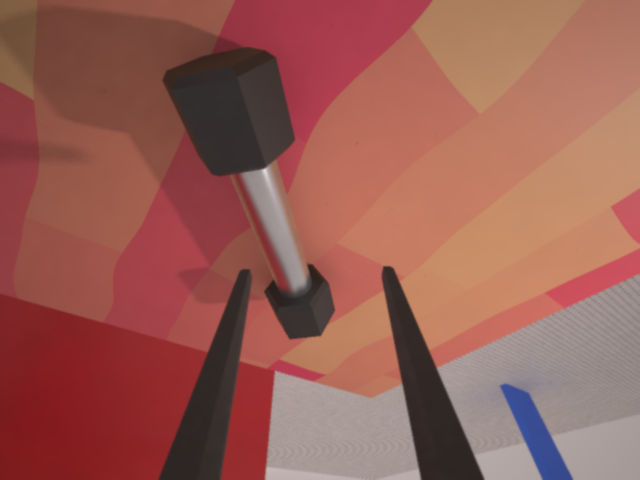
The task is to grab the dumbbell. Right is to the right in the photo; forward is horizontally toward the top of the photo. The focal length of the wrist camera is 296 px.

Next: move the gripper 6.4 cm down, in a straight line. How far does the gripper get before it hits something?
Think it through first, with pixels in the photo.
Path of the gripper's tip: [316, 272] to [315, 185]
Height above the table: 7.6 cm to 1.2 cm
After 4.5 cm, a finger hits the dumbbell at [258, 203].
Answer: About 4.5 cm

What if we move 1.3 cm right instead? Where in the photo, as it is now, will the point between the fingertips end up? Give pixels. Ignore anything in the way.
[348, 271]

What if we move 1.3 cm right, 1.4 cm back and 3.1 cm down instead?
[341, 245]

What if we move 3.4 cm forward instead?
[316, 202]

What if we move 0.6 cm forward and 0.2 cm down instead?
[316, 257]
